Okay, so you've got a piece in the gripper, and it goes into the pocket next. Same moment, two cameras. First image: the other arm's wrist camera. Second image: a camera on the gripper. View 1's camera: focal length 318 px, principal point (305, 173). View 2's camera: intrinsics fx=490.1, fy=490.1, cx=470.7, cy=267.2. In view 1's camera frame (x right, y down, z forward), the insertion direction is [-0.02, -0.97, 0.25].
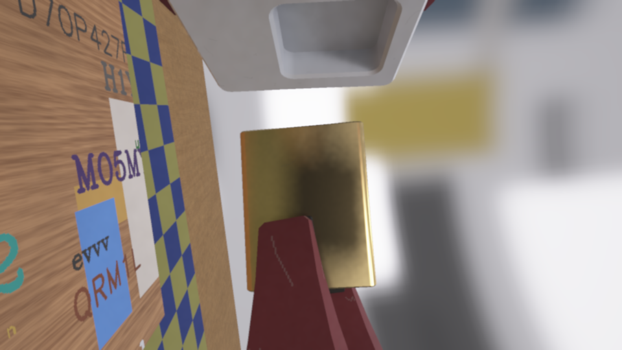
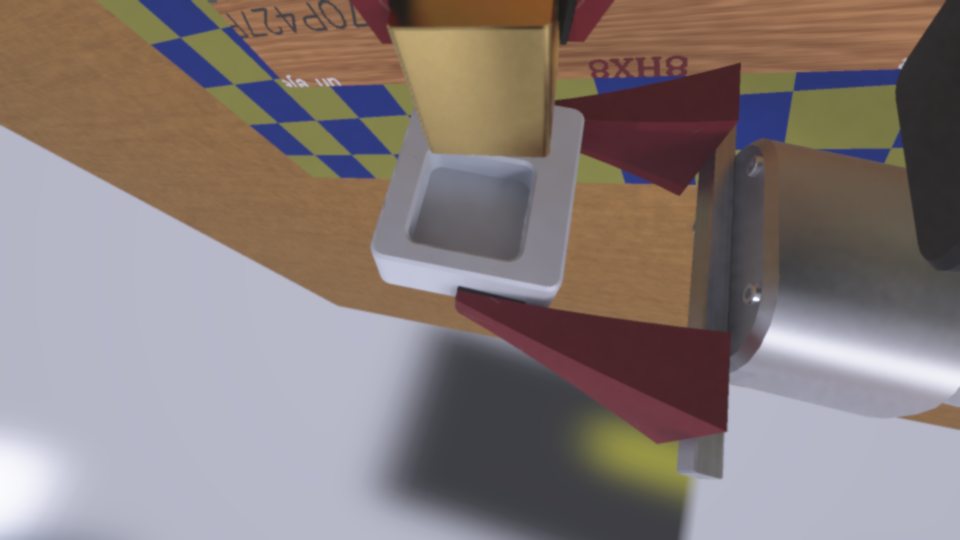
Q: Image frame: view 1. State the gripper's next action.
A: Swing the piece's rear end 9° to the near side, pivoting on its leading end. Turn it 3° clockwise, as seen from its rear end. Shift the piece 7.0 mm right and 2.4 mm to the far side. Then guide it straight in.
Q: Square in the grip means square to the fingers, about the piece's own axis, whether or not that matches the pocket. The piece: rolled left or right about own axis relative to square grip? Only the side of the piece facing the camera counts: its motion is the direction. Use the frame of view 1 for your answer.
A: right
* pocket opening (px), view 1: (332, 46)
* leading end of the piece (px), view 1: (305, 138)
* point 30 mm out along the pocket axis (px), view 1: (338, 164)
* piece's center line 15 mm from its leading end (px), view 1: (310, 207)
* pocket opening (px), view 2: (472, 200)
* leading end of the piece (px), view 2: (495, 107)
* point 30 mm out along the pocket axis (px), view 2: (478, 114)
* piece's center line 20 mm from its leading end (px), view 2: (483, 22)
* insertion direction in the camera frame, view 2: [-0.03, 0.39, 0.92]
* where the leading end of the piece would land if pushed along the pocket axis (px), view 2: (487, 177)
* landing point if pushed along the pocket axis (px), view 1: (303, 41)
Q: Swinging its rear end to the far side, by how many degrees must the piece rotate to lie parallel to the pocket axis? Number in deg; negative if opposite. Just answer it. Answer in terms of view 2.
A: 1
